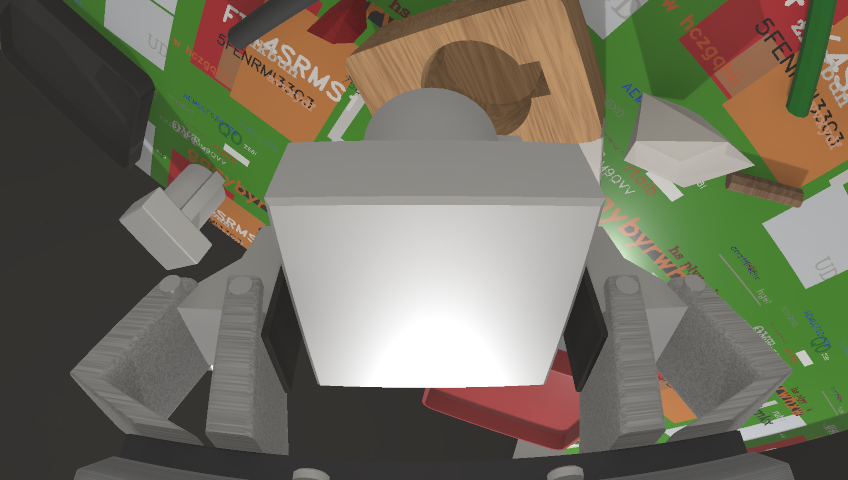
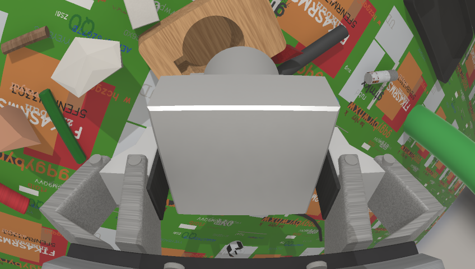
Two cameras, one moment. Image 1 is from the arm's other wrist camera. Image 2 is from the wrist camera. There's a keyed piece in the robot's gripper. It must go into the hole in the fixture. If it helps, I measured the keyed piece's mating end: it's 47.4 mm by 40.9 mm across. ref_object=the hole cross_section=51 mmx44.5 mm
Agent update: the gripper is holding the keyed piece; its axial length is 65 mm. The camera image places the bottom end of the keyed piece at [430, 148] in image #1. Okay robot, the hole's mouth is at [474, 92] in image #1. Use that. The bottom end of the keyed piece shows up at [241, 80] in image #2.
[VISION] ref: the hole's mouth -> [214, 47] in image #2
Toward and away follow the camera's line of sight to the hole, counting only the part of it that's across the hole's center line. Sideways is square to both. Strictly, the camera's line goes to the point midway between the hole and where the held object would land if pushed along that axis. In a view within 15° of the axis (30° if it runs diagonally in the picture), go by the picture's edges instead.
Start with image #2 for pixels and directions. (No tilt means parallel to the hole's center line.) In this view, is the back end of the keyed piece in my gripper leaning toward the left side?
Yes
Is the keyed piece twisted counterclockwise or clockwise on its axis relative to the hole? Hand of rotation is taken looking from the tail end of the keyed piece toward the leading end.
Clockwise
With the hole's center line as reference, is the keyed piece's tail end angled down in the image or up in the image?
Down
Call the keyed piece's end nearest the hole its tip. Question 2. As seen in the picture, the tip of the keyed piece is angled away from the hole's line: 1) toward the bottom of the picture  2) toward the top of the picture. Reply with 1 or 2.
2
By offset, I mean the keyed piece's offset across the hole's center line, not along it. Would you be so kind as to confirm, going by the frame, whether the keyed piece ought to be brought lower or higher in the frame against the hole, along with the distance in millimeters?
Higher, 6.8 mm
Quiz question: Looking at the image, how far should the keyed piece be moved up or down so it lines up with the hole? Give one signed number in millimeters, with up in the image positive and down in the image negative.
+6.8 mm
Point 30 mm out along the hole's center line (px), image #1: [451, 134]
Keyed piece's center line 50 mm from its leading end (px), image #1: [432, 262]
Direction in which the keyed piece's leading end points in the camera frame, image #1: [0.00, -0.66, 0.75]
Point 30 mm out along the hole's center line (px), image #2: [228, 59]
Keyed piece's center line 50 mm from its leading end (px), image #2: [242, 144]
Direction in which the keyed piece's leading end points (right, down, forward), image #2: [0.00, -0.66, 0.75]
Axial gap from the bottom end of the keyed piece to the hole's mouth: 47.8 mm
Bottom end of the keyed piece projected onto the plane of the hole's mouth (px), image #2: [216, 56]
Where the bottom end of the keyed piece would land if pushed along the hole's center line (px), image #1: [472, 76]
